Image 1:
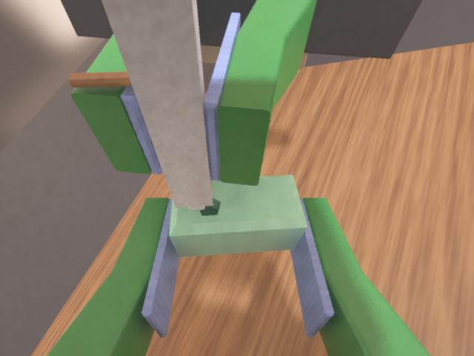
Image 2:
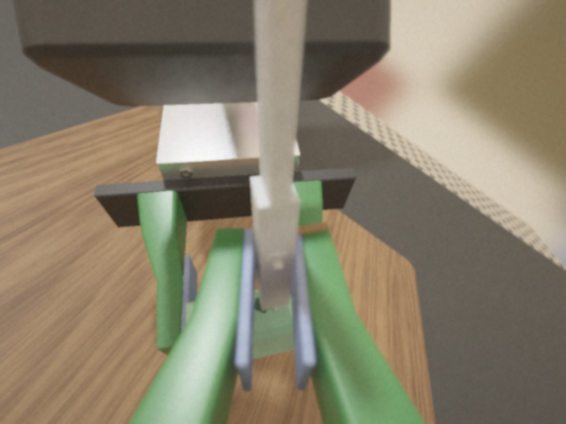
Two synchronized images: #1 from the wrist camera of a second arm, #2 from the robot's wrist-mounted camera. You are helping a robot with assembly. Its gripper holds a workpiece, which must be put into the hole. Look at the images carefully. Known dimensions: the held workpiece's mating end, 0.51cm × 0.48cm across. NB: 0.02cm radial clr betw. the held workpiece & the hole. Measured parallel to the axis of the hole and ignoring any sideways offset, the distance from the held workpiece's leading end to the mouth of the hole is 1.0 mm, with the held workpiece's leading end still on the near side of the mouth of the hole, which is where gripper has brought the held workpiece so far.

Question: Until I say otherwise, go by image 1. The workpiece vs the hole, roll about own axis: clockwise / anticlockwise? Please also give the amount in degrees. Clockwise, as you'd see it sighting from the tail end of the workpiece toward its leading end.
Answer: 0.0 degrees
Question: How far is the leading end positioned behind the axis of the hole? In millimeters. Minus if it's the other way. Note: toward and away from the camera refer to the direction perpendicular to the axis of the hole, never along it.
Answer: 1.1
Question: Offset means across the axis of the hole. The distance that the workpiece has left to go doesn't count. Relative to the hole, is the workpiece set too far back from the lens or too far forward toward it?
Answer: Too far back from the lens, 1.1 mm.
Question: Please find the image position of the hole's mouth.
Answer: [209, 206]
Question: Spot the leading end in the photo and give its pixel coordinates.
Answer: [197, 202]
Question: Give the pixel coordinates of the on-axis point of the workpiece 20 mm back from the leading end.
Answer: [184, 138]
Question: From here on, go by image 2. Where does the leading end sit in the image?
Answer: [272, 302]
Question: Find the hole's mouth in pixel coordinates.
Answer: [262, 304]
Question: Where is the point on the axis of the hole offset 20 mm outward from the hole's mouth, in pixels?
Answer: [261, 265]
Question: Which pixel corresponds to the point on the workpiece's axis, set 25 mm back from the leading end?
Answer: [273, 250]
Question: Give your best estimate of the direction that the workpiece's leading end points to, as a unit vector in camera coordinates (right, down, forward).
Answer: [-0.02, 0.70, 0.71]
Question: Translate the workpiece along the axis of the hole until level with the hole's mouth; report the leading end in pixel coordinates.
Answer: [272, 304]
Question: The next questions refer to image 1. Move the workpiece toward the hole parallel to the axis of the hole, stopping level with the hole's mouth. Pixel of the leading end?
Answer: [197, 204]
